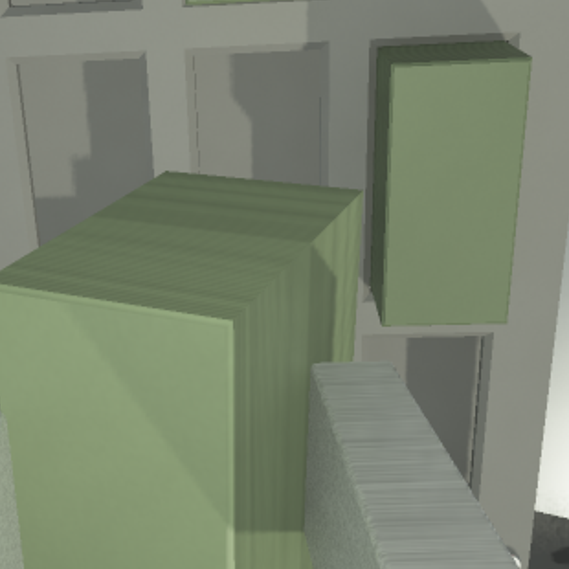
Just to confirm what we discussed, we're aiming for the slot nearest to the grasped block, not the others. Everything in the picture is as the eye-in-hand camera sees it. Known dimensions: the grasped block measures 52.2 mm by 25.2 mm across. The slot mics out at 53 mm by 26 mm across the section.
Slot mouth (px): [259, 182]
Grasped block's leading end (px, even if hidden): [260, 371]
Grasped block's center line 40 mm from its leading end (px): [119, 538]
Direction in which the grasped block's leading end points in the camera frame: [0.42, -0.43, 0.80]

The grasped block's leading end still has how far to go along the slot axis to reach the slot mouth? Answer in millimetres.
Hard to tell from nearly end-on: roughly 83 to 106 mm. A side view would settle it.
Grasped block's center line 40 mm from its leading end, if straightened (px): [260, 548]
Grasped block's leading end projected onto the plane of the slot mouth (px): [260, 190]

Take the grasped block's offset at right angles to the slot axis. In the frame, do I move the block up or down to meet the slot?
up

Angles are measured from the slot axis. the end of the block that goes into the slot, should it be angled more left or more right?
left

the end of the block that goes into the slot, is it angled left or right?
right

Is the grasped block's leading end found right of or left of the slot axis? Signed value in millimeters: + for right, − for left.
0

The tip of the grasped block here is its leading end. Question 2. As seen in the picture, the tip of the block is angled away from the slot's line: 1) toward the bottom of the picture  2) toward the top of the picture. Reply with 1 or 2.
2

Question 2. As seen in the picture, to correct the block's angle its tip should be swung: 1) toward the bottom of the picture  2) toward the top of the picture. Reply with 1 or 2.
1

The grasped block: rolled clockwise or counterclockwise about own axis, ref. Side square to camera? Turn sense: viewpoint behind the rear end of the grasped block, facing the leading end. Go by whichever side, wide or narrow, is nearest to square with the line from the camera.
Counterclockwise

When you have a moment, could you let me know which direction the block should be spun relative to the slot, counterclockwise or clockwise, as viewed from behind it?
Counterclockwise

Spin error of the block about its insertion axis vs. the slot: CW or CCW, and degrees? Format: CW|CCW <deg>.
CW 2
